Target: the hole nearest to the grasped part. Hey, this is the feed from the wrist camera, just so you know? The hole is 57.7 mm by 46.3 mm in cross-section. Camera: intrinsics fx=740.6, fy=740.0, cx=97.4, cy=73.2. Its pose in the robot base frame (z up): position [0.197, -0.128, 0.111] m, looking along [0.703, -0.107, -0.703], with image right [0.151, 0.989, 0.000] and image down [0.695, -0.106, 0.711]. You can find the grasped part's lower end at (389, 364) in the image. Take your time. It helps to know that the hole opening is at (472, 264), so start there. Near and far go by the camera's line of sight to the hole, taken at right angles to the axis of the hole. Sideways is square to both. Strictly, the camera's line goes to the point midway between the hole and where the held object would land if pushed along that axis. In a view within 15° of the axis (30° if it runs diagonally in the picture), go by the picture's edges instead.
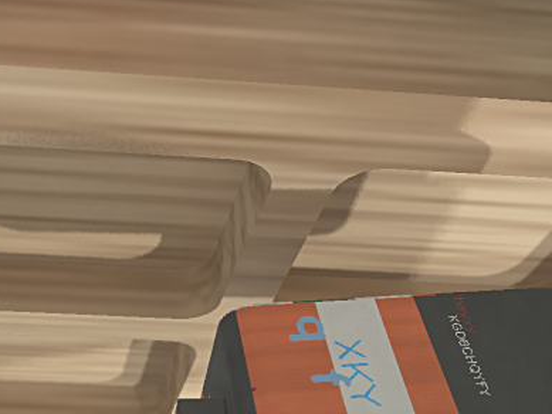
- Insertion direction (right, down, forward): [0.00, -0.71, 0.70]
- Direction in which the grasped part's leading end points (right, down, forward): [-0.06, -0.70, 0.71]
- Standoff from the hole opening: 17.5 mm
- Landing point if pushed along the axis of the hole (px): (359, 256)
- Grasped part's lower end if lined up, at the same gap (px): (515, 372)
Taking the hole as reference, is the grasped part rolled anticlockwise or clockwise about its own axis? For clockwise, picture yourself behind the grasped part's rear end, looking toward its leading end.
Anticlockwise
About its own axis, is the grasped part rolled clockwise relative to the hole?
No
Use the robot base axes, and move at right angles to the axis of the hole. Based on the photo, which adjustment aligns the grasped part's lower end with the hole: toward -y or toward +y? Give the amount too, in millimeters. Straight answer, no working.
18.3 mm +y
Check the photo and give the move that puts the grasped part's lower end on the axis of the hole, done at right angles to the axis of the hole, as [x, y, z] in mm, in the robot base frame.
[5.2, 18.3, 0.0]
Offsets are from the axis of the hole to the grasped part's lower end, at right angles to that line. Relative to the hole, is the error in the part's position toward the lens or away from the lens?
Toward the lens
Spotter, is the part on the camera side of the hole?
Yes
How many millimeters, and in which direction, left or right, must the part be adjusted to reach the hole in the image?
15.9 mm, right
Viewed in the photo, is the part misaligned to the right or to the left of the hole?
Left
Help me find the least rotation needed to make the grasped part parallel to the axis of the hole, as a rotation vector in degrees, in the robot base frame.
[3, 0, 0]
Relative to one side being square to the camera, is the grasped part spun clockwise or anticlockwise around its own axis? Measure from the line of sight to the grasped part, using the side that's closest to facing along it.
Clockwise
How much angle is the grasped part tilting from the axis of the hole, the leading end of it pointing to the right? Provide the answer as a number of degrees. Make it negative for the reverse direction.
-3
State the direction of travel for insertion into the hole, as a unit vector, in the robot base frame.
[0.00, 0.00, -1.00]
